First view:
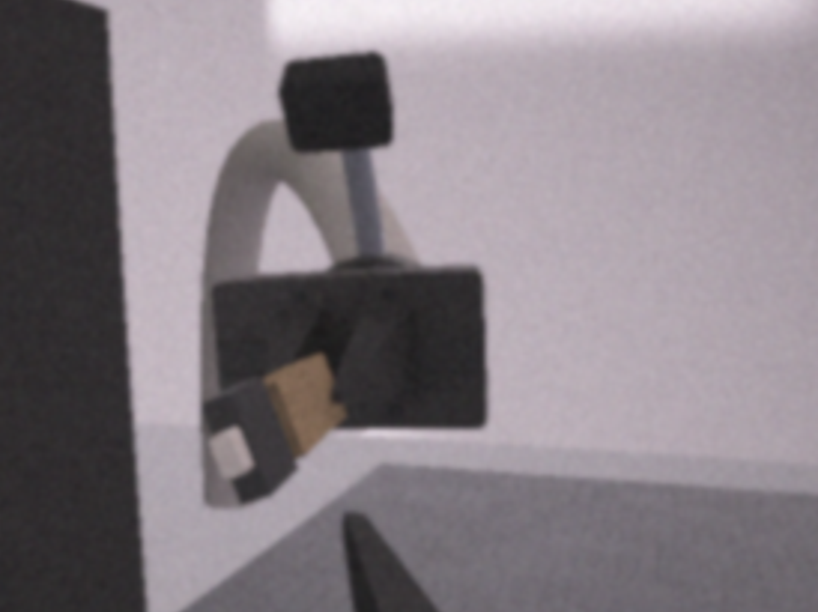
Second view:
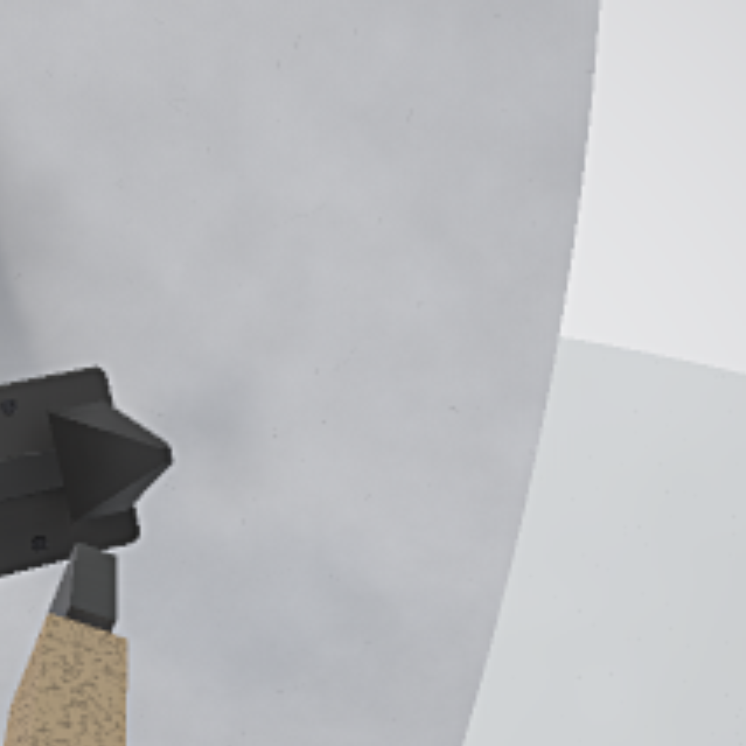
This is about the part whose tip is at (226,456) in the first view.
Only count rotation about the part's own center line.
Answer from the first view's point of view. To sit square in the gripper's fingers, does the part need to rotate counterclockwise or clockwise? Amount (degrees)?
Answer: clockwise, 19.0 degrees

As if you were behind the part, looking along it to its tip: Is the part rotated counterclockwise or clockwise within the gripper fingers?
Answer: clockwise

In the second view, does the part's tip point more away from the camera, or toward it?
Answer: away

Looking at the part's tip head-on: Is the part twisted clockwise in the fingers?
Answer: no

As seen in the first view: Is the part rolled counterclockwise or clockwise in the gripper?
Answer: counterclockwise
